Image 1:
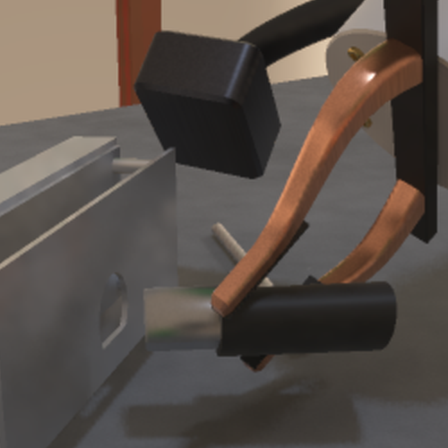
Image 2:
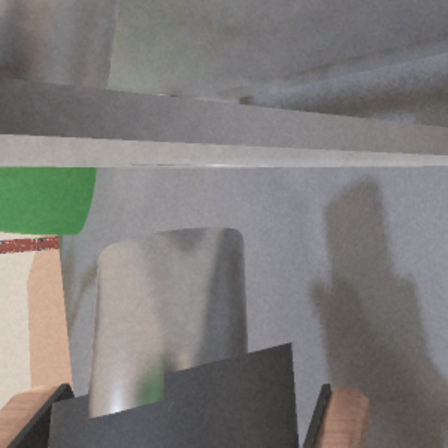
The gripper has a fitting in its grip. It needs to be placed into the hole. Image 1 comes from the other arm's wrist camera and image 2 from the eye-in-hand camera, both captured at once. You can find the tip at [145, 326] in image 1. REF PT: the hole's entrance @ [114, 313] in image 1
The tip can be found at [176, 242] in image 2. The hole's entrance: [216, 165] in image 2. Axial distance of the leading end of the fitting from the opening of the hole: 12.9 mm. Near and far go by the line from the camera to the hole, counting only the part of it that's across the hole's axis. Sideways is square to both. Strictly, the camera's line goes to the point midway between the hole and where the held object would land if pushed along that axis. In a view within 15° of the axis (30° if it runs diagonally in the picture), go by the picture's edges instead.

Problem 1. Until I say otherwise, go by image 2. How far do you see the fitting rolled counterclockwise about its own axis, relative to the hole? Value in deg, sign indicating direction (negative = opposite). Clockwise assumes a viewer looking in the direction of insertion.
-30
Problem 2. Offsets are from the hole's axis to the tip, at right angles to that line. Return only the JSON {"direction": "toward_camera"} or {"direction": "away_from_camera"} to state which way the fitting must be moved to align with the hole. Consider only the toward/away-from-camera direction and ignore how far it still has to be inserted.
{"direction": "toward_camera"}
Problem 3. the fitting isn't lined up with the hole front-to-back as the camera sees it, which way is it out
back, away from the camera
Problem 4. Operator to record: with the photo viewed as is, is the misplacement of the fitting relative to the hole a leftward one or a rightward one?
Leftward
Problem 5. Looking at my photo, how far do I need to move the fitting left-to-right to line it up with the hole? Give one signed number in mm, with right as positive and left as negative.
+4.6 mm
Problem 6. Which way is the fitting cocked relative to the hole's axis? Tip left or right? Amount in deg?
Left, 5 degrees
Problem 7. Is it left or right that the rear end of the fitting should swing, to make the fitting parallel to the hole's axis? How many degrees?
Left, 5 degrees
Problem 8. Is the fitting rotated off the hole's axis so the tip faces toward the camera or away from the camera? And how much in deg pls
Away, 18 degrees
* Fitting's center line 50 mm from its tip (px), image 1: [331, 318]
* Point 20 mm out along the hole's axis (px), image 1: [181, 319]
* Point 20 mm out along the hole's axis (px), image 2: [203, 295]
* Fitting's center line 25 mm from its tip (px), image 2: [173, 412]
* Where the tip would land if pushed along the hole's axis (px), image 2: [184, 165]
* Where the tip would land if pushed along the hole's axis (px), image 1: [101, 322]
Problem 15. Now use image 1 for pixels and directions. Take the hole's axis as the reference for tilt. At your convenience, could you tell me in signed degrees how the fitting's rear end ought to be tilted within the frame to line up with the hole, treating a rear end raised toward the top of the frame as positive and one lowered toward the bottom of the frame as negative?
-8°
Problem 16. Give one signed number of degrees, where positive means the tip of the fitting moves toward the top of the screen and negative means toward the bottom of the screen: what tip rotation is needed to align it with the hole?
8
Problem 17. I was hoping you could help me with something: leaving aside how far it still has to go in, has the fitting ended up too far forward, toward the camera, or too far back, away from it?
forward
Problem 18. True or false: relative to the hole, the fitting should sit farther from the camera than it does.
True
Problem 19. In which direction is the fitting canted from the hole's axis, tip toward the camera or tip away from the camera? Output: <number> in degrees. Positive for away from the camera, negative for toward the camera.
-17
